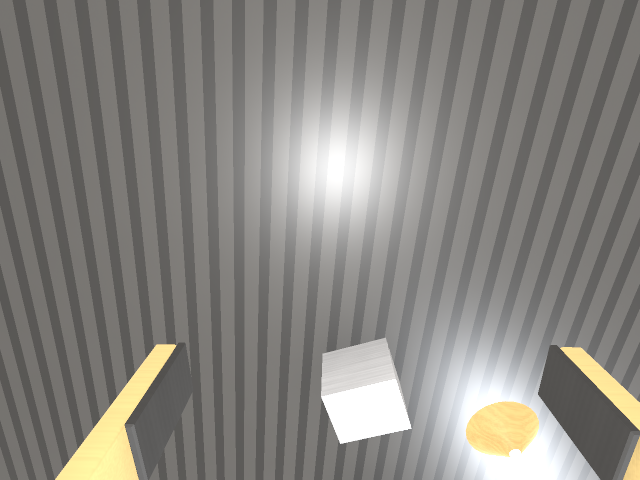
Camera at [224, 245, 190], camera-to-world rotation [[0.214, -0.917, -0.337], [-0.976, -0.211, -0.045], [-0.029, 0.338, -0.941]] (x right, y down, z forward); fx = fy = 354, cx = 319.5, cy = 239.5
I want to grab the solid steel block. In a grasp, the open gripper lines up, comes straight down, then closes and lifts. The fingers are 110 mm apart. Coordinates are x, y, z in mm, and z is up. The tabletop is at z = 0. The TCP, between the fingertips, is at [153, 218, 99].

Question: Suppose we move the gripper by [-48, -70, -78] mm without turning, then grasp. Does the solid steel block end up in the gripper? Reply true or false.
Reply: false
